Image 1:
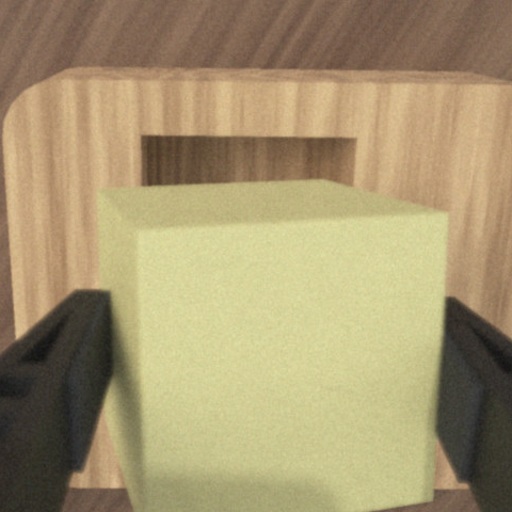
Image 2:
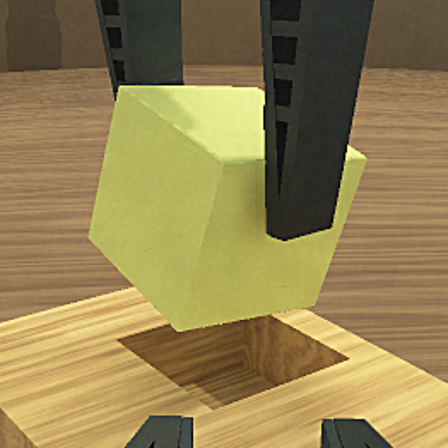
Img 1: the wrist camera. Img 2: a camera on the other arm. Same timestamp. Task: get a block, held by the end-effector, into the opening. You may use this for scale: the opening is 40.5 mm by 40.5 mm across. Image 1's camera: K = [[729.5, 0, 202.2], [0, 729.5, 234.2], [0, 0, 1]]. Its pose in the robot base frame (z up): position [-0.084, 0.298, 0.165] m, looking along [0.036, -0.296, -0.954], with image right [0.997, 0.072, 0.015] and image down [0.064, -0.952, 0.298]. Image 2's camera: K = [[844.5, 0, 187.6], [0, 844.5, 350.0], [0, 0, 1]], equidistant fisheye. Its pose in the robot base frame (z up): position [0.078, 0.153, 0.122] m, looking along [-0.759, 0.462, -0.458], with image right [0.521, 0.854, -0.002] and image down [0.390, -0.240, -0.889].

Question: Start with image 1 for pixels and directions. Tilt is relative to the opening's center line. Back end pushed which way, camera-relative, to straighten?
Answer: Away from the camera.
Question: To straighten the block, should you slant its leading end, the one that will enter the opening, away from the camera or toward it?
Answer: toward
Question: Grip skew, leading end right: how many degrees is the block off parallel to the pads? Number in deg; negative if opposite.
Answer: -16.7
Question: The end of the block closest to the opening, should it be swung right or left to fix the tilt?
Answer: It should be swung right.
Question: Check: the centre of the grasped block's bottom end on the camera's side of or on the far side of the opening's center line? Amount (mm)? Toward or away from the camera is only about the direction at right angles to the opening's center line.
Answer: Far side, 3.3 mm
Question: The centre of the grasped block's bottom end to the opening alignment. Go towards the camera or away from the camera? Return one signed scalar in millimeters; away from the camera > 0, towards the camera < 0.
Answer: -3.3
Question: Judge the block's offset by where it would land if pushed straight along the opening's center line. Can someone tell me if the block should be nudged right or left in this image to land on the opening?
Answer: It should be nudged right.
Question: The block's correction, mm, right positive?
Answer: 7.3 mm
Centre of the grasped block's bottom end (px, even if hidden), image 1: (214, 296)
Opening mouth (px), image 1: (245, 239)
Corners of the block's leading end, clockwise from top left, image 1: (99, 190), (319, 181), (315, 388), (107, 413)
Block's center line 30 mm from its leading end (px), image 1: (275, 355)
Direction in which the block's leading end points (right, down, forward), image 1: [-0.26, -0.18, 0.95]
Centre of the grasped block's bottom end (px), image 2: (200, 272)
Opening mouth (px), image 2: (231, 349)
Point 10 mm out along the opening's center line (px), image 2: (232, 311)
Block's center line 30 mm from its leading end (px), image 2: (232, 156)
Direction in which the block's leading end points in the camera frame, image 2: [-0.23, 0.80, 0.56]
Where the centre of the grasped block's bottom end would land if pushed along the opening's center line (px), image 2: (200, 343)
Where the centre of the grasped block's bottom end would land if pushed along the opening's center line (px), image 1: (211, 260)
